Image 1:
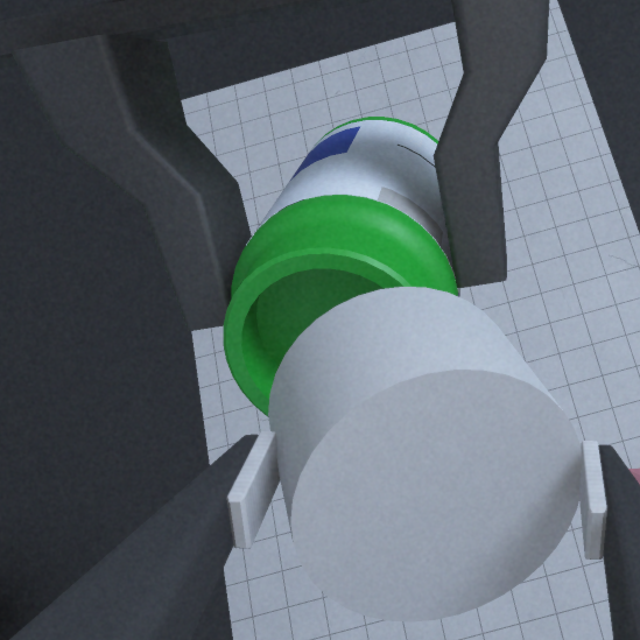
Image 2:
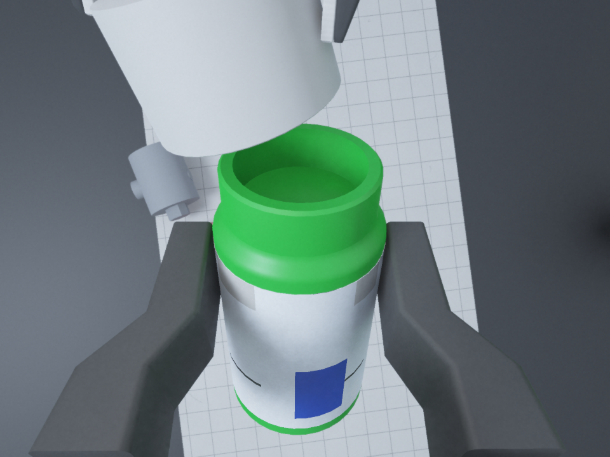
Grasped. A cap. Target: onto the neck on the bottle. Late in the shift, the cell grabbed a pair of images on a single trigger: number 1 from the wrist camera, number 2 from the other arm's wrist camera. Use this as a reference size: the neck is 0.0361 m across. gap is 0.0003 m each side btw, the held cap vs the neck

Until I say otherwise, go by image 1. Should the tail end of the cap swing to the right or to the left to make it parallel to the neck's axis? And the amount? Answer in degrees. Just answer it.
17° left
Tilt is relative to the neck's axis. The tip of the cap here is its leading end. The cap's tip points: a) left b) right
a
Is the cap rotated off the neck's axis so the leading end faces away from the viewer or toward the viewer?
away
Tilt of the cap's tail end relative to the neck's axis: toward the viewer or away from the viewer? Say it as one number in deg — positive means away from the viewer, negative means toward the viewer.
-5
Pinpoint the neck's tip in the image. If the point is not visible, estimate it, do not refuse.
[330, 351]
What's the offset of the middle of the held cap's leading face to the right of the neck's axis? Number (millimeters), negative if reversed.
12.5
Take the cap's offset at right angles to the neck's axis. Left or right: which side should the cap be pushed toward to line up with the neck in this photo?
left
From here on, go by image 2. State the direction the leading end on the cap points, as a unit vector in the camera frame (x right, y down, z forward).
[0.29, 0.76, 0.58]
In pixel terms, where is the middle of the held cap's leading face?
[249, 105]
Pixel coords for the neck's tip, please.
[300, 161]
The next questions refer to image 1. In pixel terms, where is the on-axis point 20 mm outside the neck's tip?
[309, 413]
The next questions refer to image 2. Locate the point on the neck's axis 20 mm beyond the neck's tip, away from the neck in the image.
[302, 72]
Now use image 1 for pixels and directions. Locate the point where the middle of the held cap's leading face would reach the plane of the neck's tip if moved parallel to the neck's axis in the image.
[403, 373]
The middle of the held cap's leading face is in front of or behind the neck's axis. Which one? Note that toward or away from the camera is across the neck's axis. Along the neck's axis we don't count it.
behind
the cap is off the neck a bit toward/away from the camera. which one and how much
away, 0.7 mm
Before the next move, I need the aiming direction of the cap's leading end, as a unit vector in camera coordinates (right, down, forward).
[-0.31, -0.45, 0.84]
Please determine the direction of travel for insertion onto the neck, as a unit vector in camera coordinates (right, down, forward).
[-0.01, -0.48, 0.88]
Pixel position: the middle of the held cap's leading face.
[397, 403]
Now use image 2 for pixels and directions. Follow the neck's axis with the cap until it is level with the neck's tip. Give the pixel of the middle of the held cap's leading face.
[252, 146]
